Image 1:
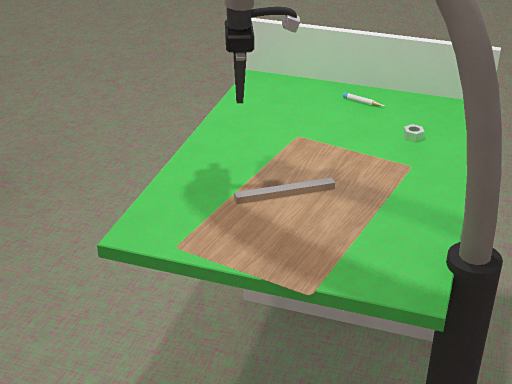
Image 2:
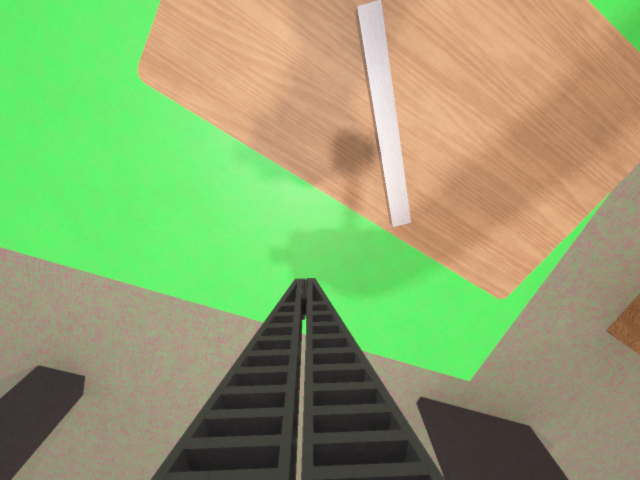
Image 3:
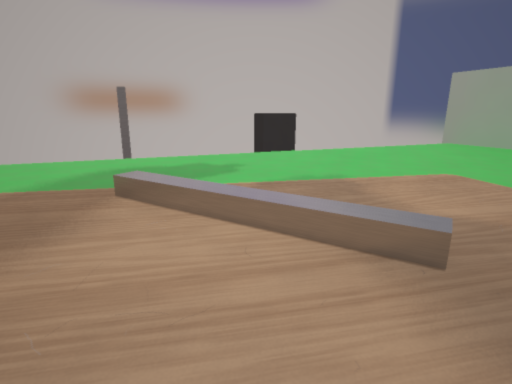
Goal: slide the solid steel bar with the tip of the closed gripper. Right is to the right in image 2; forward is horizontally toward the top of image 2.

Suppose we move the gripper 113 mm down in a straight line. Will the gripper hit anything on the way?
No
